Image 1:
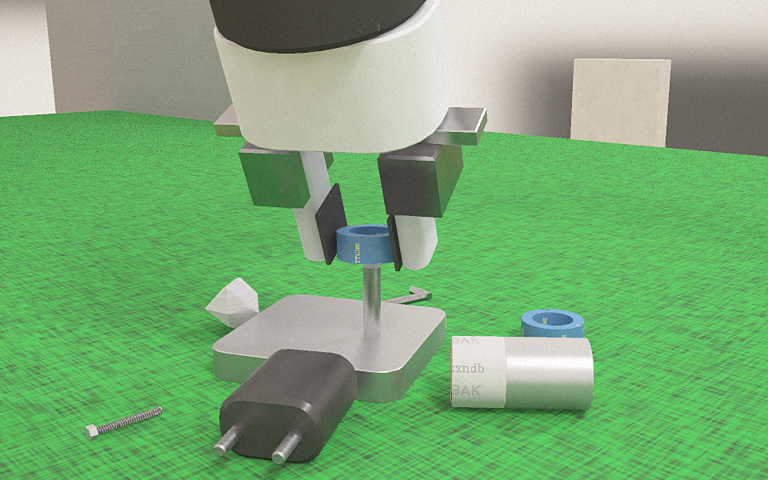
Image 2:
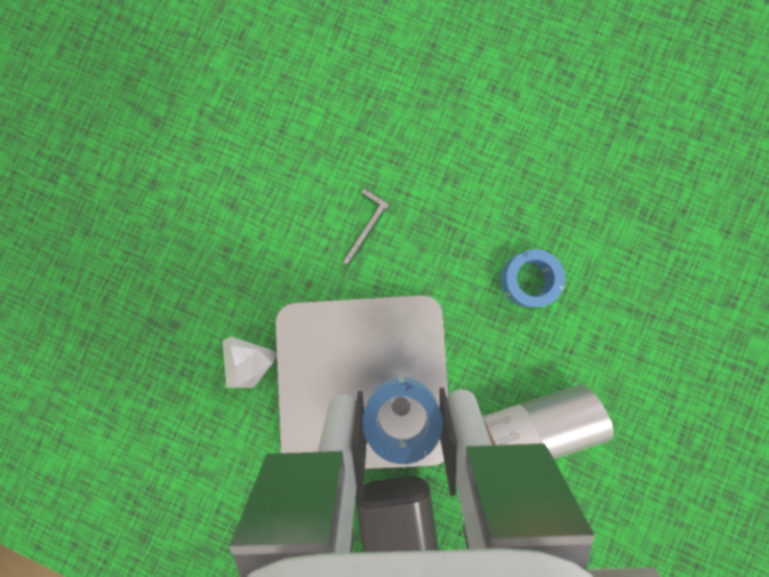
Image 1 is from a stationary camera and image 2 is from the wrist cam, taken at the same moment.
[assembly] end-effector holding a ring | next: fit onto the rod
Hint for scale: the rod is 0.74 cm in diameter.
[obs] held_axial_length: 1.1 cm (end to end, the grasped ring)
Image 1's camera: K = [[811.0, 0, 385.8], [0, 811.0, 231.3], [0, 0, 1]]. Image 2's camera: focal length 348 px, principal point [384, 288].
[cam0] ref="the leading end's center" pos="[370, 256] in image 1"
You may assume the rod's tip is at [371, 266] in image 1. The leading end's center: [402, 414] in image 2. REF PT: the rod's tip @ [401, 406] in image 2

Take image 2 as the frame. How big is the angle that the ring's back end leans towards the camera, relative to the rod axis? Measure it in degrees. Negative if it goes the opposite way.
+2

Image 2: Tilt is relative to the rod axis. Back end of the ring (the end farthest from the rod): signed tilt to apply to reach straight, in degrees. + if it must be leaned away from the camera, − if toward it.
2°

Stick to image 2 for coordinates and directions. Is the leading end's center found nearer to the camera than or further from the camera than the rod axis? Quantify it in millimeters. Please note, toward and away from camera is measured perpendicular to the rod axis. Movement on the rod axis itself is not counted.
2 mm further

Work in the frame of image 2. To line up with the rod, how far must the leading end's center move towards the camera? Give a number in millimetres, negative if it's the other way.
+2

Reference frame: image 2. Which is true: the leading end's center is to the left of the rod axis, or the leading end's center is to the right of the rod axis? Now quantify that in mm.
0 mm
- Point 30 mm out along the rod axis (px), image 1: [371, 194]
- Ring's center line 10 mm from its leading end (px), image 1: [370, 232]
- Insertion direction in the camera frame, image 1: [0.00, 0.97, 0.22]
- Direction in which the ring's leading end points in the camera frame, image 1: [0.01, 0.98, 0.19]
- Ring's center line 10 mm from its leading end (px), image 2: [402, 422]
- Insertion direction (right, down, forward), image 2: [0.03, 0.05, 1.00]
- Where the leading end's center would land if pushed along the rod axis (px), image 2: [402, 410]
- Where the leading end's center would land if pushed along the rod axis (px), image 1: [370, 267]

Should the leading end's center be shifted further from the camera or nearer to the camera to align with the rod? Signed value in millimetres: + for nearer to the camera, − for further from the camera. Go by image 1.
-2
